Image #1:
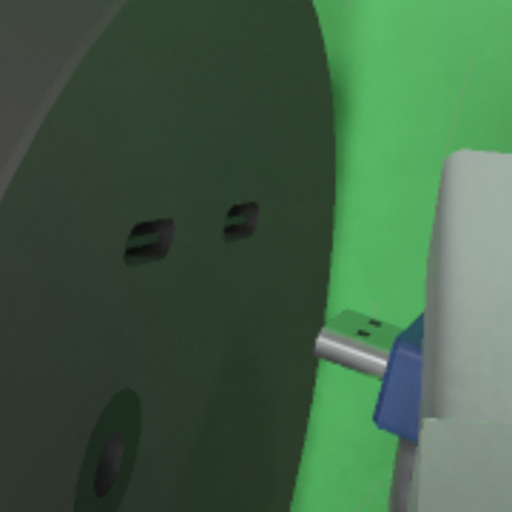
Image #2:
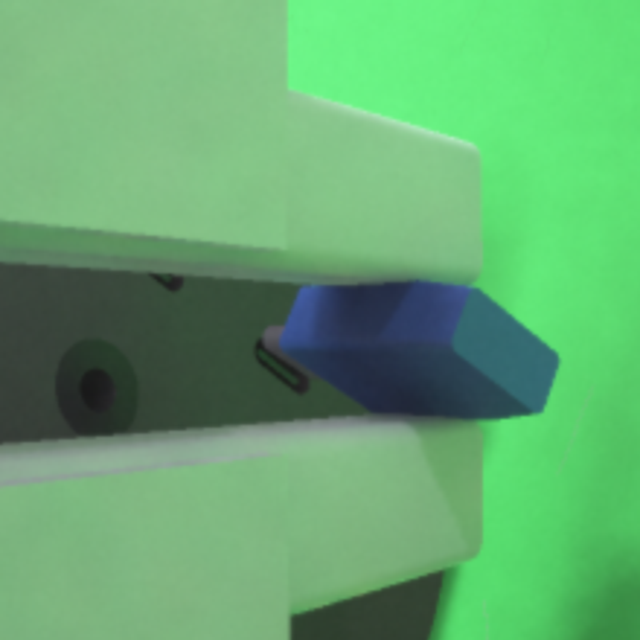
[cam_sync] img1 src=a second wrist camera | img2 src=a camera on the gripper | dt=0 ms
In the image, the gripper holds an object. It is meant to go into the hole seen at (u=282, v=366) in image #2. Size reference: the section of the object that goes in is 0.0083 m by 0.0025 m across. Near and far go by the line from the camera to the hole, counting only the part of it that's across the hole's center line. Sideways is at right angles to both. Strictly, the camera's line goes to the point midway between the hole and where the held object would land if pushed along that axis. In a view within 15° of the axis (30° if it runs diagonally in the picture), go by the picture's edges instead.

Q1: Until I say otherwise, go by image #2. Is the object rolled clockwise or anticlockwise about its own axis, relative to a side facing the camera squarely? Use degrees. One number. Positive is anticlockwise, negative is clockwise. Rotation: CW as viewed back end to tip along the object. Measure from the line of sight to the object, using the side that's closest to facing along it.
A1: -28
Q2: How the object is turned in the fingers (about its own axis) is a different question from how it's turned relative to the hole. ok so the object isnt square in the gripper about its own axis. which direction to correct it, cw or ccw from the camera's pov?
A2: ccw
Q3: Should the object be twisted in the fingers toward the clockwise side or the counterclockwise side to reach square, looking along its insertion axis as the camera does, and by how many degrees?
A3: the counterclockwise side, 28 degrees
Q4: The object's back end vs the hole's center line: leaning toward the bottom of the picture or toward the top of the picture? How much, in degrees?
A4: down, 8°
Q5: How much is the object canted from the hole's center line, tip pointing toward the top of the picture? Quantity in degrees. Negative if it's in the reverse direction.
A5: 8
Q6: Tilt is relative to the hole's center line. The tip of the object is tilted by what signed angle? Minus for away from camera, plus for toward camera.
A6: -7°
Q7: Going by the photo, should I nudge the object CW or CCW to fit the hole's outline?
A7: Nudge it 5° CW.
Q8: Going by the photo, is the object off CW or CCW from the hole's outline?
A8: It's off 5° CCW.
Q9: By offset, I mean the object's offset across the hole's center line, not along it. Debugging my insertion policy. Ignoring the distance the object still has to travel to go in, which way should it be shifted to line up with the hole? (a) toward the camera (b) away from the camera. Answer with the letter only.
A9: b
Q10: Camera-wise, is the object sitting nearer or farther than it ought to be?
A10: nearer
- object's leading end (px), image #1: [329, 330]
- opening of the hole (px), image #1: [241, 221]
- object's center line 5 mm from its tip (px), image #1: [383, 350]
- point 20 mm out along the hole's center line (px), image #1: [443, 248]
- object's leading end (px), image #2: [292, 352]
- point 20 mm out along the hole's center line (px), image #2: [422, 337]
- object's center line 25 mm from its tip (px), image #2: [480, 352]
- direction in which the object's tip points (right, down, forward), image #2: [-0.68, -0.01, 0.73]
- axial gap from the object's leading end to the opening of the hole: 12.8 mm
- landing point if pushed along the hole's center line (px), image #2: [206, 371]
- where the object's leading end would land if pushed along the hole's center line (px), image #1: [189, 310]
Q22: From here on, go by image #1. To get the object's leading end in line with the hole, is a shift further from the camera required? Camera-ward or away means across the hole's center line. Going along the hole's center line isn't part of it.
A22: yes
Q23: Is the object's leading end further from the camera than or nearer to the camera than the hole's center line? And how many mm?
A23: nearer, 8.2 mm
